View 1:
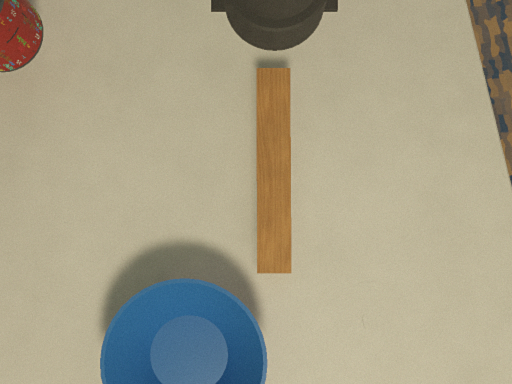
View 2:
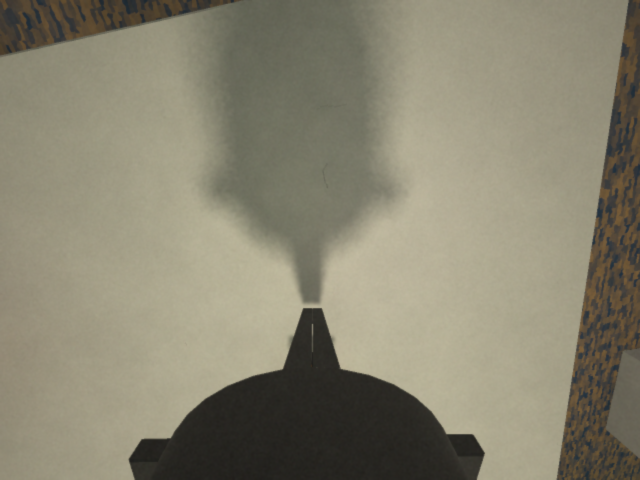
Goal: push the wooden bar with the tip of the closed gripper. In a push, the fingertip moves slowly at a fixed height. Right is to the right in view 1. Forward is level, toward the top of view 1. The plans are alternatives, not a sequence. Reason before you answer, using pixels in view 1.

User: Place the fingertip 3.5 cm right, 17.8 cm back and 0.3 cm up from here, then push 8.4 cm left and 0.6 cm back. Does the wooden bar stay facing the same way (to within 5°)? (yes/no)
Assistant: Center of mass: (273, 170)
Path: (312, 224) to (218, 231)
Looking along the push, its line passes 5.2 cm left of the center of mass.
Pushing on the left turns it clockwise.
Answer: no

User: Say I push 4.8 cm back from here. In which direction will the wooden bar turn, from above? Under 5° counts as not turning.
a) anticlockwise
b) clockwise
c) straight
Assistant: Center of mass: (273, 170)
Path: (272, 31) to (272, 82)
The line of the push goes through the center of mass.
That leaves almost no lever to turn it.
Answer: c

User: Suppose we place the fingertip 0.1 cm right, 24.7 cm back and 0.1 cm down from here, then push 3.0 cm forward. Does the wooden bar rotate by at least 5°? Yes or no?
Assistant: Center of mass: (273, 170)
Path: (274, 301) to (274, 267)
The line of the push goes through the center of mass.
That leaves almost no lever to turn it.
Answer: No
